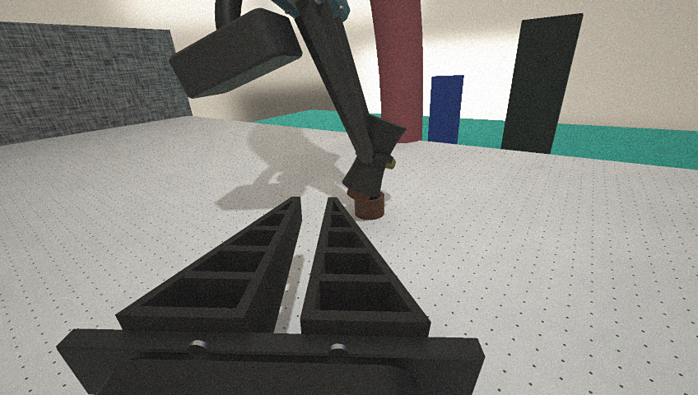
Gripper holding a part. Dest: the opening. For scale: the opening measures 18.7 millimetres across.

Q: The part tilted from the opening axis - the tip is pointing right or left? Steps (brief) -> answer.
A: Tip at (357, 196)
50 mm back along its center line: (381, 134)
If it were straight, that would be at (354, 131)
The difference has a component of 27.0 px right
At about 1.43 px/mm, that's 27.0 / 1.43 = 18.9 mm
Its tail end leans asin(18.9 / 50) = 22° that way, so its tip points left
So: Left

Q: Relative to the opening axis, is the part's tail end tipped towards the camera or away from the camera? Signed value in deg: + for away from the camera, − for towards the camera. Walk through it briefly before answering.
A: If it were straight, the part would be seen about 66° from end-on
It's seen about 72° from end-on
Its tail end leans 72 - 66 = 6° away from the camera, so its tip points towards the camera
So: 6

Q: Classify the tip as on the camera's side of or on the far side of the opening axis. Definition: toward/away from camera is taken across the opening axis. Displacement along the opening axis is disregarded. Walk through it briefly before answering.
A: Tip at (357, 196), opening at (369, 195)
Gap along the axis ≈ 5.6 mm
Pushed straight in, it lands at (357, 203)
Its miss has a component of 7.9 px towards the camera
Scale that way ≈ 0.53 px/mm
Offset = 7.9 / 0.53 = 14.9 mm
So: Camera's side
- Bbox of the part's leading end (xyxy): [347, 192, 367, 202]
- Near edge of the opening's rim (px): (369, 200)
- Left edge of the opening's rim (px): (357, 195)
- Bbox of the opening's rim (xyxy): [357, 190, 380, 200]
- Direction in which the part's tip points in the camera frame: [-0.33, 0.89, 0.32]
